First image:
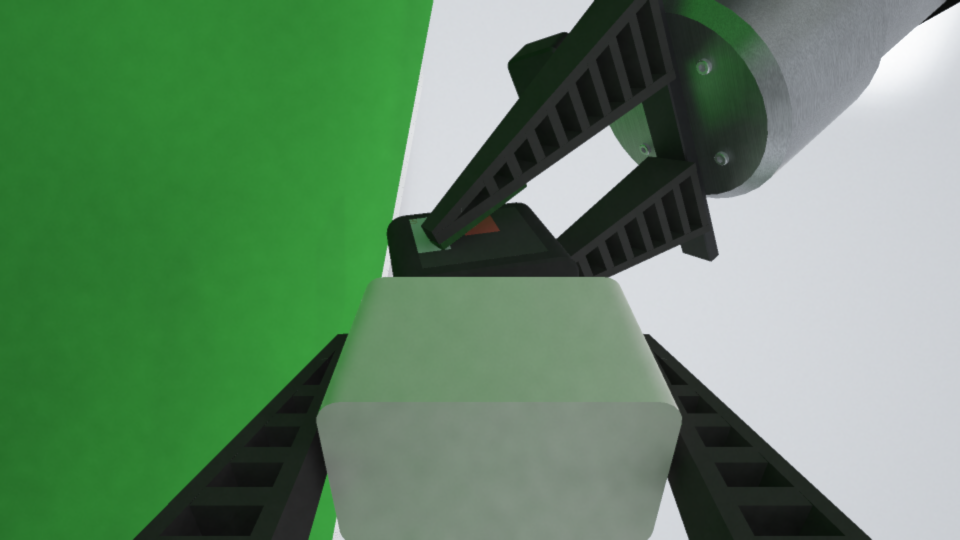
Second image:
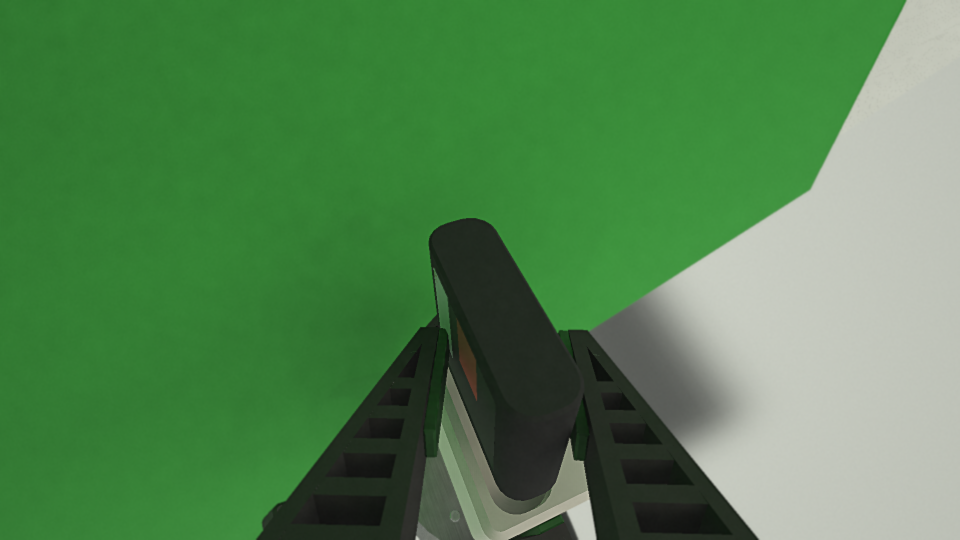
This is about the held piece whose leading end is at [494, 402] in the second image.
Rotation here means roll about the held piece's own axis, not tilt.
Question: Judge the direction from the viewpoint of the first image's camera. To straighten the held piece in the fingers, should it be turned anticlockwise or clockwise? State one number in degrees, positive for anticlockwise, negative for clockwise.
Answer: 23
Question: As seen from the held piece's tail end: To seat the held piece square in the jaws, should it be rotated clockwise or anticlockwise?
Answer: clockwise
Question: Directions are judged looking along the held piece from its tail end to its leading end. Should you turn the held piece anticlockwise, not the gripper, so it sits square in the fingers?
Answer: no
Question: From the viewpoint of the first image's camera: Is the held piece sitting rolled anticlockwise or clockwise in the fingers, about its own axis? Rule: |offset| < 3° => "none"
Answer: clockwise
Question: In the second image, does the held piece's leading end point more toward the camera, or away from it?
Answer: away
